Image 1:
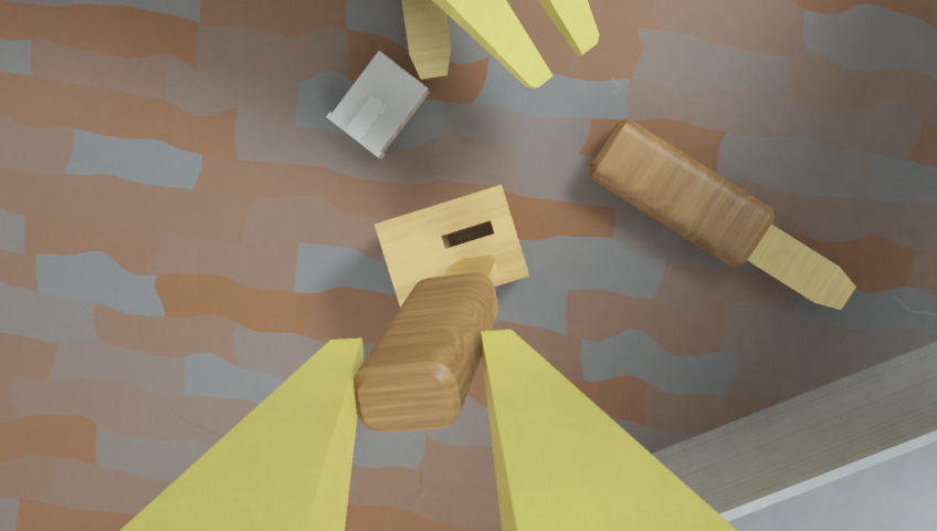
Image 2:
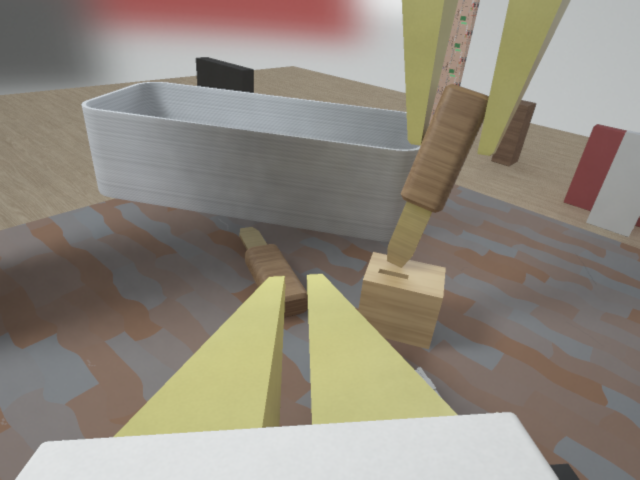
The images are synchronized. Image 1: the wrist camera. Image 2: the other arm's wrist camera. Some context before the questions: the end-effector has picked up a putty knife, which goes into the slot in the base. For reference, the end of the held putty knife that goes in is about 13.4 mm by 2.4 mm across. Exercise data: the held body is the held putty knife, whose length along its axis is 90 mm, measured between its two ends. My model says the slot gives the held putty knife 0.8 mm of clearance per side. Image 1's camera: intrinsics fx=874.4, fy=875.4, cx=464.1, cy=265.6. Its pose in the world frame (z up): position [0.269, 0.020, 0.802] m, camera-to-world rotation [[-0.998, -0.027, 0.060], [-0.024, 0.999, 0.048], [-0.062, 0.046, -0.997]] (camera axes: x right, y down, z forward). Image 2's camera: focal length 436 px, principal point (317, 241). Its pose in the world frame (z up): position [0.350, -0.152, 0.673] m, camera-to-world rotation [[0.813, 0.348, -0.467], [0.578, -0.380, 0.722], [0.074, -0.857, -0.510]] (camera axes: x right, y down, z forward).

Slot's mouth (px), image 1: (467, 234)
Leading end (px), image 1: (477, 258)
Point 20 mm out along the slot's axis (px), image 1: (463, 235)
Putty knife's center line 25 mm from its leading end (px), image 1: (462, 287)
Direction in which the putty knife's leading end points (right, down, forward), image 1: [0.17, -0.32, 0.93]
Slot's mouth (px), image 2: (393, 273)
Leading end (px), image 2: (394, 264)
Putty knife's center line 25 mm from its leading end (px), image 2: (413, 220)
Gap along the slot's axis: 1.1 mm
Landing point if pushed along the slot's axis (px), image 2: (394, 266)
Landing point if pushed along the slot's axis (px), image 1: (477, 258)

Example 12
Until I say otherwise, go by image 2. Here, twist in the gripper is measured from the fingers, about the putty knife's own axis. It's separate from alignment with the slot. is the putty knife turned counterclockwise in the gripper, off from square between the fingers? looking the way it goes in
yes

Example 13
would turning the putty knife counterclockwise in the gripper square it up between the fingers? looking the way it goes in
no

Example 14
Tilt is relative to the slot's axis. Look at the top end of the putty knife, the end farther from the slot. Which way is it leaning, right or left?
Right

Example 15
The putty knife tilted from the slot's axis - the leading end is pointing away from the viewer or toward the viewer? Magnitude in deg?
13 degrees toward

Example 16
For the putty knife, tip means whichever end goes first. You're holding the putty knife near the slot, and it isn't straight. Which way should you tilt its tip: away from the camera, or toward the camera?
away

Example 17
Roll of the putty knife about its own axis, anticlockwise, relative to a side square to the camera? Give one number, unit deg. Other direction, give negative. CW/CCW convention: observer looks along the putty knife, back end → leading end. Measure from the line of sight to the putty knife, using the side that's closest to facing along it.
-6

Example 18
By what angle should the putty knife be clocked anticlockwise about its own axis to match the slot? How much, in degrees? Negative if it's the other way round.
9

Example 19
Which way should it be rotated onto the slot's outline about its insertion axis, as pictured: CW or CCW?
CCW

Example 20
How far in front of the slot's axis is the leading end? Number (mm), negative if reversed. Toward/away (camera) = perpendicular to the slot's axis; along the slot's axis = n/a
-7.4

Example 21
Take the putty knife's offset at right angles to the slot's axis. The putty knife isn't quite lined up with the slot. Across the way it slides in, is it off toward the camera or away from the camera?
away

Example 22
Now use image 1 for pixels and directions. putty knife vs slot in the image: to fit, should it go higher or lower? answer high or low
high

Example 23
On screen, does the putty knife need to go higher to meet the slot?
Yes

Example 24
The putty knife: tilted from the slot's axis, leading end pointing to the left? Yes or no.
No

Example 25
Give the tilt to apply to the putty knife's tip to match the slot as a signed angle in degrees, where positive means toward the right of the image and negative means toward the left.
-7°
